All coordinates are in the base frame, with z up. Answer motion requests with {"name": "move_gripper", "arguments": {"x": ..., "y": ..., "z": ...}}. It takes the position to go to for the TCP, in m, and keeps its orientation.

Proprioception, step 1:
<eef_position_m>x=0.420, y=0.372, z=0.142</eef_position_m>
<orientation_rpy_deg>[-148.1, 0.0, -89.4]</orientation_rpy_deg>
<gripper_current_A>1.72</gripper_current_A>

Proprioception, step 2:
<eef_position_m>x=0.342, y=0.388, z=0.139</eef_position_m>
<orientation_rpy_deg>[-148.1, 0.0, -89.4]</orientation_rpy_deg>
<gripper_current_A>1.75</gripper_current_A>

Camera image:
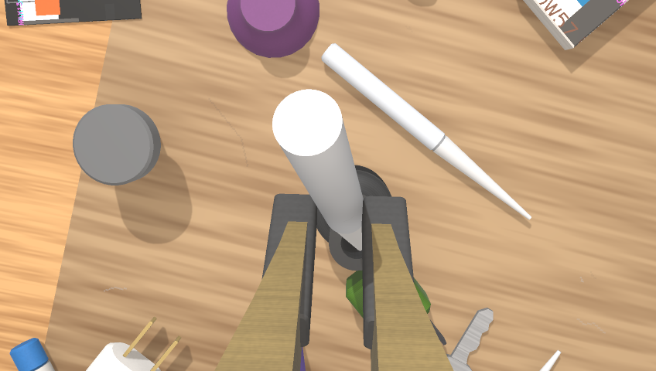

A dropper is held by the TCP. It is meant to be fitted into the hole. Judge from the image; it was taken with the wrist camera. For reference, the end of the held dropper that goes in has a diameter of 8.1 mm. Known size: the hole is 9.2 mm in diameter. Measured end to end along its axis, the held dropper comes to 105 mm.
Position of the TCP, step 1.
x=0.420, y=0.372, z=0.142

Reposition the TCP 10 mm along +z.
{"name": "move_gripper", "arguments": {"x": 0.342, "y": 0.388, "z": 0.149}}

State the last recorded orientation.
[-148.1, 0.0, -89.4]
